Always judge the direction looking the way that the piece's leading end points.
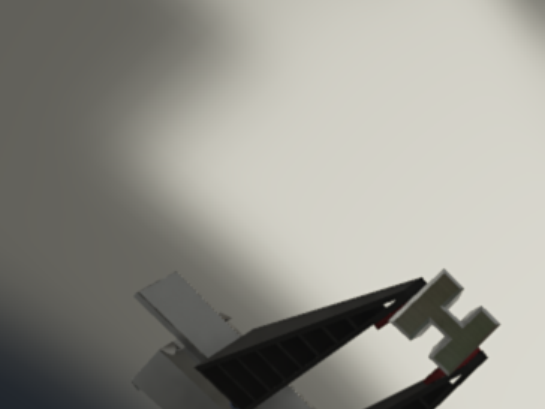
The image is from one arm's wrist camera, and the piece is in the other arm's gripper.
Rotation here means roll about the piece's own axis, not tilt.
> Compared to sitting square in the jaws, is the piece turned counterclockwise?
no
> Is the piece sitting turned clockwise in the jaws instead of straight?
yes
